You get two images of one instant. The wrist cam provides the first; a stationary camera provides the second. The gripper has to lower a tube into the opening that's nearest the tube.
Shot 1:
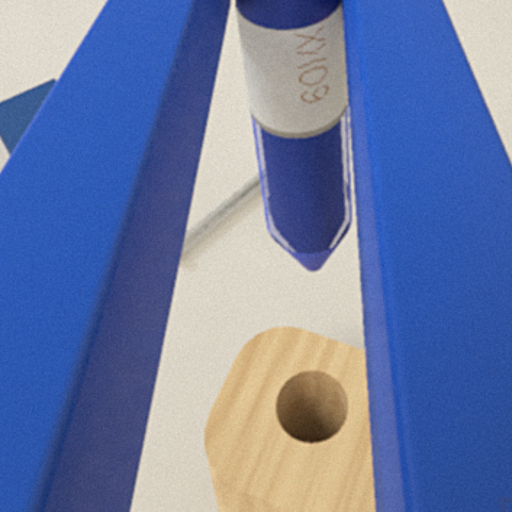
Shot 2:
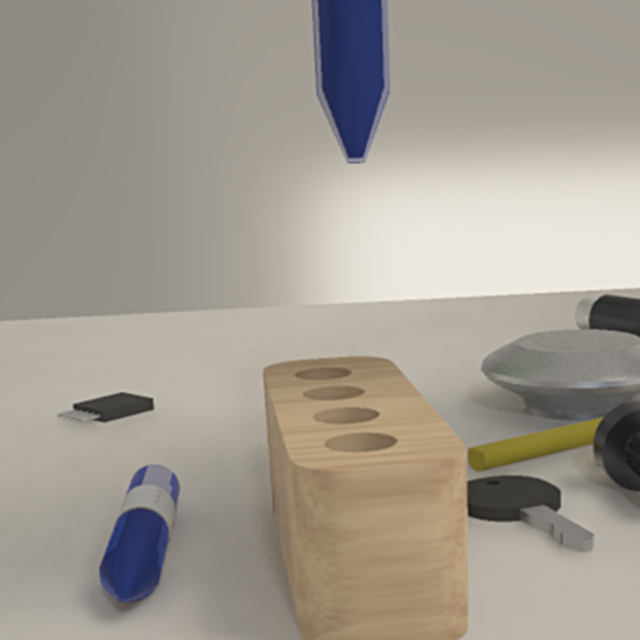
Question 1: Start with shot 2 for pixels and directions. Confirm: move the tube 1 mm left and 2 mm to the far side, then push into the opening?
No. That move goes the wrong way. Tilt the tube's back end 2° to the far side, pivoting on its leading end. Move the tube 1 mm left and 2 mm to the near side. Then guide it straight in.
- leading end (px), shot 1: [313, 263]
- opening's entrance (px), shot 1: [311, 405]
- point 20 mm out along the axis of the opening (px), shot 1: [309, 354]
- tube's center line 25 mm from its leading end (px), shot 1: [303, 159]
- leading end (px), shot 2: [355, 162]
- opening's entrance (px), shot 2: [360, 442]
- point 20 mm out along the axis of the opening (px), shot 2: [356, 341]
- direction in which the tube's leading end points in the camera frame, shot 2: [0.04, 0.93, 0.37]
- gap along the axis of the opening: 53 mm
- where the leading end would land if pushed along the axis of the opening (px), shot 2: [367, 439]
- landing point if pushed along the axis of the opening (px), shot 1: [318, 416]
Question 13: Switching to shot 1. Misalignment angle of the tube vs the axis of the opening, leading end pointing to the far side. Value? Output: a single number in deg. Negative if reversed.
-1
